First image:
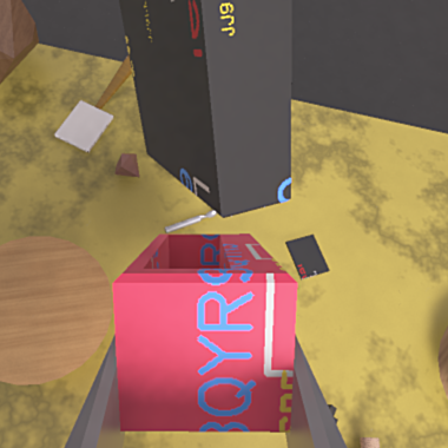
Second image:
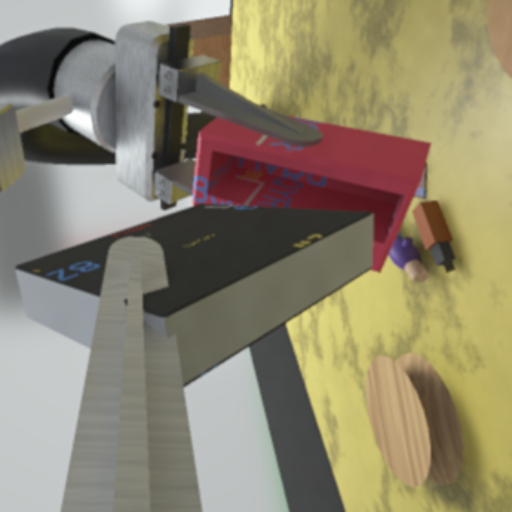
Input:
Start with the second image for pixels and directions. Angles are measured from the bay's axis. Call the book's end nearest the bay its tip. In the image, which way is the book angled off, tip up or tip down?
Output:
Tip down
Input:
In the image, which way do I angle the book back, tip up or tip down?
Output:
Tip up
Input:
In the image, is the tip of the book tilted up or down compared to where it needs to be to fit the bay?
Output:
down
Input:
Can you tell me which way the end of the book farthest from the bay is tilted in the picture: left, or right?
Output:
Left
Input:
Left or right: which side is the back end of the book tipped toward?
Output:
Left
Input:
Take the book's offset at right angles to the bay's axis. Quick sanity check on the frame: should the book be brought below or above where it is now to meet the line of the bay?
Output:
Above
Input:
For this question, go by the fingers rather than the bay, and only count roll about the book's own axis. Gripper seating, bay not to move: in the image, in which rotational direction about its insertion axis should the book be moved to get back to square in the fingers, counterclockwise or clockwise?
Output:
Clockwise
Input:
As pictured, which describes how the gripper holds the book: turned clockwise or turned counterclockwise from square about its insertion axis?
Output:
It's held turned counterclockwise from square.
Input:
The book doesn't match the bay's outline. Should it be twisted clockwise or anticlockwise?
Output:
clockwise
